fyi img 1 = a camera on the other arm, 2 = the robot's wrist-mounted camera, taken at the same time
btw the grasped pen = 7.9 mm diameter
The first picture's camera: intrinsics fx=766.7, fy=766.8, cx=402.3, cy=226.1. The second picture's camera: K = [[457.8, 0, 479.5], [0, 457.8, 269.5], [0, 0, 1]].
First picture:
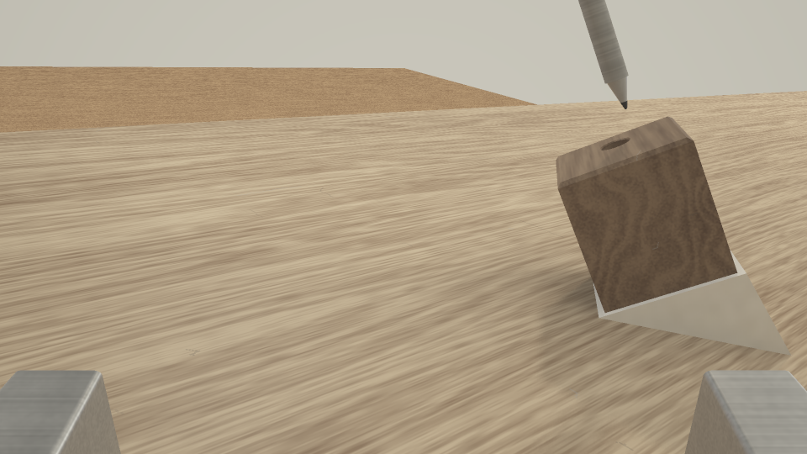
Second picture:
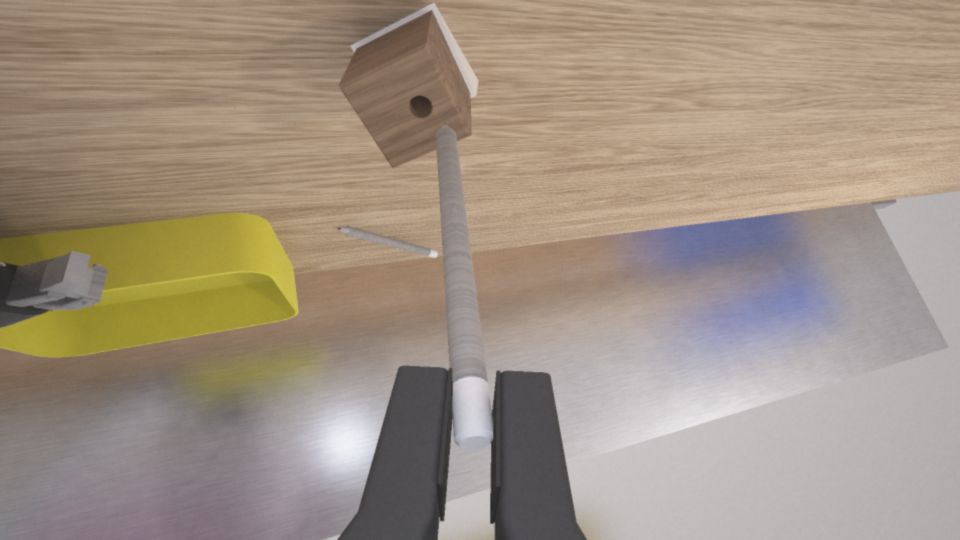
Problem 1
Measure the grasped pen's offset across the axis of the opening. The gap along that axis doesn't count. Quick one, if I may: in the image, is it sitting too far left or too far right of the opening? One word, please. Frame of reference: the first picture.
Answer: right

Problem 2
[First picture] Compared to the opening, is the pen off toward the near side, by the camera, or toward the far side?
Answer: Toward the far side, 7.9 mm.

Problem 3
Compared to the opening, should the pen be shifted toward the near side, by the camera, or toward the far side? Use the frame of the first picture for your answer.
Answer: Toward the near side, 7.9 mm.

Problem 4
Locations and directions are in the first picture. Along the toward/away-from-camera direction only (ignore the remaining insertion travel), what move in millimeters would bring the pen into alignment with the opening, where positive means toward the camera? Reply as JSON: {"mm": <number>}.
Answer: {"mm": 7.9}

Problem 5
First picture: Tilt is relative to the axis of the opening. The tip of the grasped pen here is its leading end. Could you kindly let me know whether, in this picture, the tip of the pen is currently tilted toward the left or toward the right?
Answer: The tip is tilted toward the left.

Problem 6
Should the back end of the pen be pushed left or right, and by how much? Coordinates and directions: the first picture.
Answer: Left, 2°

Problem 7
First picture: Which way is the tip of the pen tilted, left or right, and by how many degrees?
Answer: Left, 2 degrees

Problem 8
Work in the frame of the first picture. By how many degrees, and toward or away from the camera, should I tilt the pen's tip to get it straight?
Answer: 4 degrees, away from the camera.

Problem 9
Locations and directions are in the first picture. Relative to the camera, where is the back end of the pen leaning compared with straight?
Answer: Away from the camera
